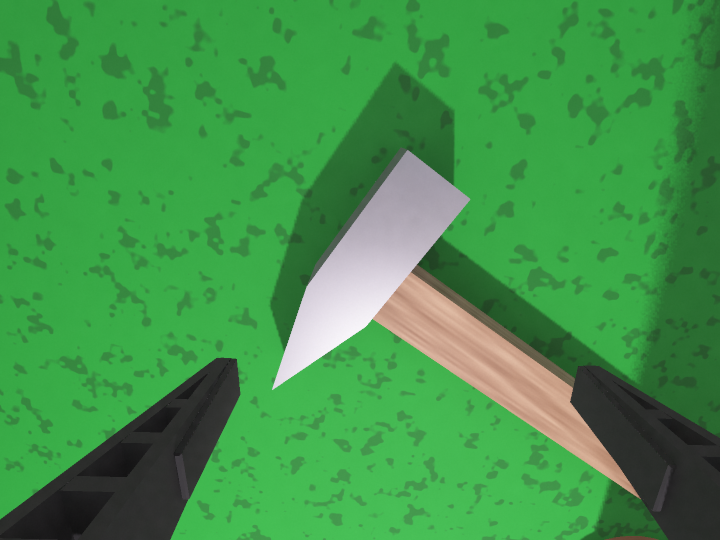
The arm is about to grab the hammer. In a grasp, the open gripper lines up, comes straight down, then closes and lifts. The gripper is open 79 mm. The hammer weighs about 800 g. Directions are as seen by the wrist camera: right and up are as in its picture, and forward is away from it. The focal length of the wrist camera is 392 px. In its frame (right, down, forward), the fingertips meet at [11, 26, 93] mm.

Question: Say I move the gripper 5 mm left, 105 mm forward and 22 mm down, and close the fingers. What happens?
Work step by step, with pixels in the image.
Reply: Open fingertips: [292, 362] and [449, 365]
Their height above the table: 13 mm
Way in: a finger hits the hammer at [282, 382].
Answer: A finger hits the hammer on the way in.

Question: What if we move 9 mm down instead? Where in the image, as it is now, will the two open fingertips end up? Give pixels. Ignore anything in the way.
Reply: [239, 415] and [573, 423]

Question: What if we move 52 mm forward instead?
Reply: [282, 338] and [496, 342]
